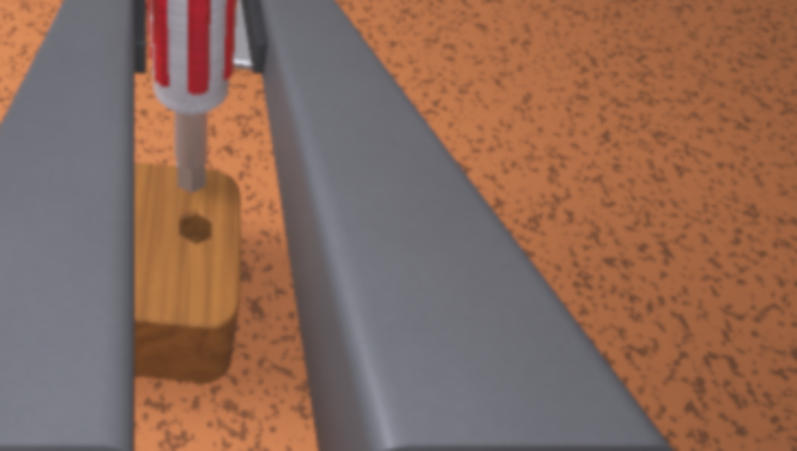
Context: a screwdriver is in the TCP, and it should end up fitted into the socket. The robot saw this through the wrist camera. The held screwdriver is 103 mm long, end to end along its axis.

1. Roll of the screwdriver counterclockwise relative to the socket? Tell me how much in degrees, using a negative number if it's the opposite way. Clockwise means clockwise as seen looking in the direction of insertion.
6
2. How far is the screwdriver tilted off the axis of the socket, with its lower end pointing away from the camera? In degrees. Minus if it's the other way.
0
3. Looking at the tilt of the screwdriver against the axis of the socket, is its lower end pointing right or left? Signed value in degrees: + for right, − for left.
2
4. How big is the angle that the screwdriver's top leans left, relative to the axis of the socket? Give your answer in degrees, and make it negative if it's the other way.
2
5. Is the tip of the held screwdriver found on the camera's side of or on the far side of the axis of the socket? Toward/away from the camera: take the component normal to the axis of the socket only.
far side
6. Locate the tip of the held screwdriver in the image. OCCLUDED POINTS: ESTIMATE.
[191, 181]
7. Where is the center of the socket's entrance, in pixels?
[197, 226]
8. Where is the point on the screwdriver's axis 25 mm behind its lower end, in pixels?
[191, 115]
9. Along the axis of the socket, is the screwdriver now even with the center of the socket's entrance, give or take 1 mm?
yes
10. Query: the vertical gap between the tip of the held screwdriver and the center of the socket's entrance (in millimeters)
0.3
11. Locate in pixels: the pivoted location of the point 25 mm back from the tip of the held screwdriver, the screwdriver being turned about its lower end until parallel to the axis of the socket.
[195, 114]
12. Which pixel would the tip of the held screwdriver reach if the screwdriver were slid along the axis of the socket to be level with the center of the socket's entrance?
[191, 181]
